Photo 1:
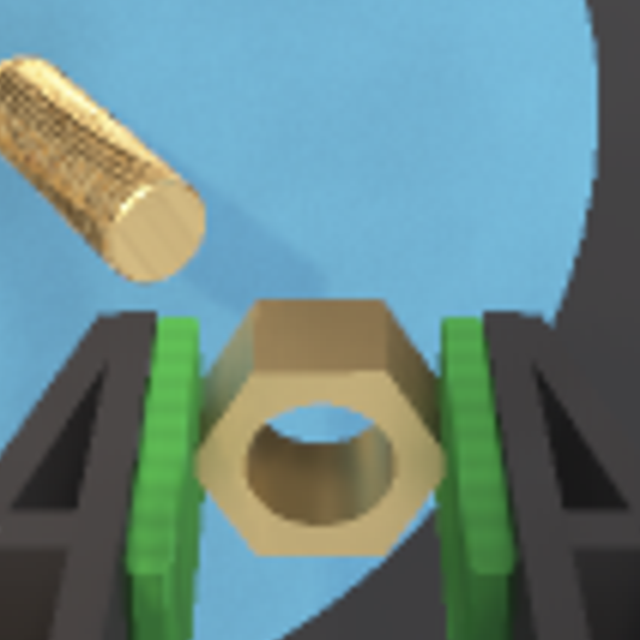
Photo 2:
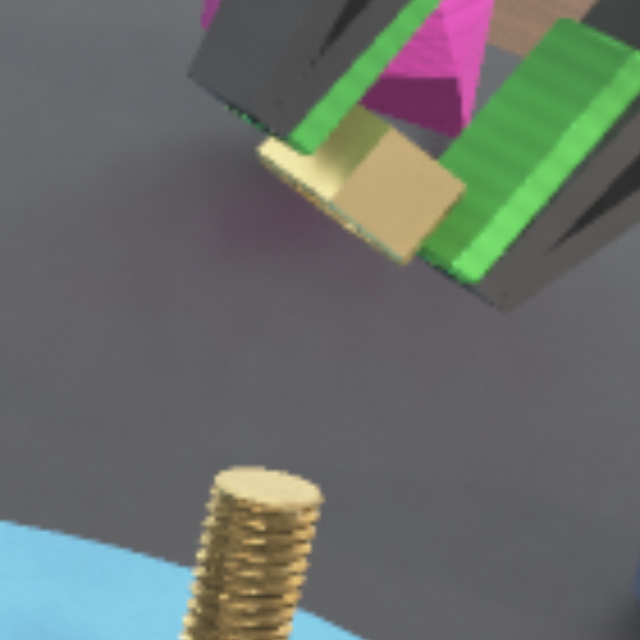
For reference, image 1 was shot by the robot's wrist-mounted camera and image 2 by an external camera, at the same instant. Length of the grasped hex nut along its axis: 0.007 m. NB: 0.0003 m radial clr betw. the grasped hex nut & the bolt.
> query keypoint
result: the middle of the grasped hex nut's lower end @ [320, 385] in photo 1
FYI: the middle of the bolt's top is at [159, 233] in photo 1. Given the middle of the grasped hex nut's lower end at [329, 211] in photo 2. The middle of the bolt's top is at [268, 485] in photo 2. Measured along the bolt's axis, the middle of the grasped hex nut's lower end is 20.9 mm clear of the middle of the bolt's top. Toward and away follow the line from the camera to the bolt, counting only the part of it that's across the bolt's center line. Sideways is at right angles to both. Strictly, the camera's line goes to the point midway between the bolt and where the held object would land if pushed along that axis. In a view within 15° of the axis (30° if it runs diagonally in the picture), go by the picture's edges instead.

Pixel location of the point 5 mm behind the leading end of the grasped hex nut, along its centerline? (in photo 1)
[320, 443]
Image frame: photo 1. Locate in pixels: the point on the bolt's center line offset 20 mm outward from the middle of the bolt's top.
[311, 377]
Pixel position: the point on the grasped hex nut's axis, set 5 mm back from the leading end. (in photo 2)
[376, 155]
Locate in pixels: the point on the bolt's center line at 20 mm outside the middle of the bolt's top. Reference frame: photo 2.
[327, 224]
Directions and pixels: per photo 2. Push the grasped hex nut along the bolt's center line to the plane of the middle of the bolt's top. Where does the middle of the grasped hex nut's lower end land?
[267, 485]
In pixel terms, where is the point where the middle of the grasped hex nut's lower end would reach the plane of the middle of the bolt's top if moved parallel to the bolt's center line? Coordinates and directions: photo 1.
[160, 234]
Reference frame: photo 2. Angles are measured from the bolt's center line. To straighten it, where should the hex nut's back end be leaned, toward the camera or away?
It should be leaned toward the camera.
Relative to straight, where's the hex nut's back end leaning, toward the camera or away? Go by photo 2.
It's leaning away from the camera.
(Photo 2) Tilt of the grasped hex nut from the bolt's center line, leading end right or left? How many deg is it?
Left, 27.8 degrees
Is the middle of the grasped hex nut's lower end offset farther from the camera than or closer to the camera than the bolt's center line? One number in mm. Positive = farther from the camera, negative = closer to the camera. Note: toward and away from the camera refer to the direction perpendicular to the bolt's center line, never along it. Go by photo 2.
0
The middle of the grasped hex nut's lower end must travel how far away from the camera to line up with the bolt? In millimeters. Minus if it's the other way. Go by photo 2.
0
